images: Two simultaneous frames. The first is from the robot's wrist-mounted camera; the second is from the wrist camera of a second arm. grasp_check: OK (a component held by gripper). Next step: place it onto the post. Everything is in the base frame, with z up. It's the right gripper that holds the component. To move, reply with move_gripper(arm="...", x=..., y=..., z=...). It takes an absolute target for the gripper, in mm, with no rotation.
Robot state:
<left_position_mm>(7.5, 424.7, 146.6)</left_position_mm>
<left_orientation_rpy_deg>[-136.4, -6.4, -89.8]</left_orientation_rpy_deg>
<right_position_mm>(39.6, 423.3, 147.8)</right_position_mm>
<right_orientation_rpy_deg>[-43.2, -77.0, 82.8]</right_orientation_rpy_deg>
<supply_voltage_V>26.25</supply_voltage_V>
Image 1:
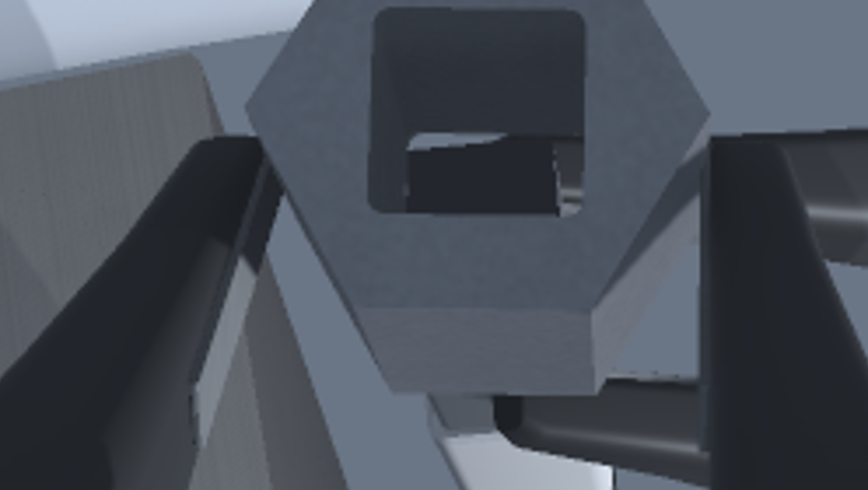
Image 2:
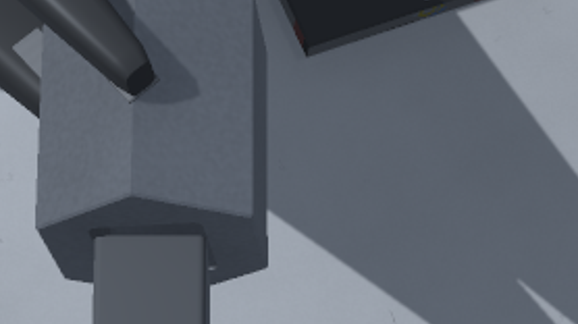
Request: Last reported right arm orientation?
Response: [-43.2, -77.0, 82.8]
